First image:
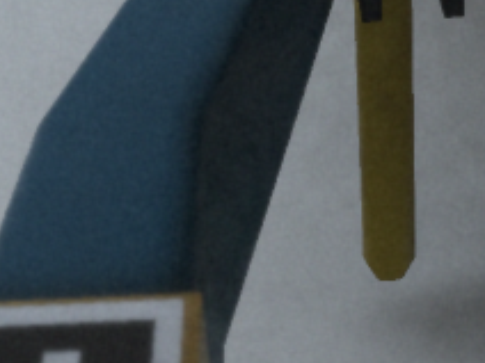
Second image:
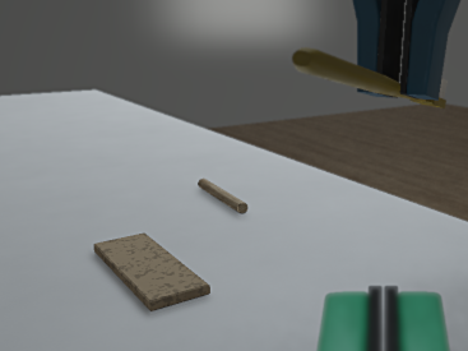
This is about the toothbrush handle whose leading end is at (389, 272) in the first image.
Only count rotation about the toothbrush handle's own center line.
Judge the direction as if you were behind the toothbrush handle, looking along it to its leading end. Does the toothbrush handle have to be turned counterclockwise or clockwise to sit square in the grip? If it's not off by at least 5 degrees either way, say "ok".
clockwise
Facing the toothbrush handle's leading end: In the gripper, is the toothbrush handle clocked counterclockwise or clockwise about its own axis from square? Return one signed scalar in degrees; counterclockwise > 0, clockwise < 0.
-7
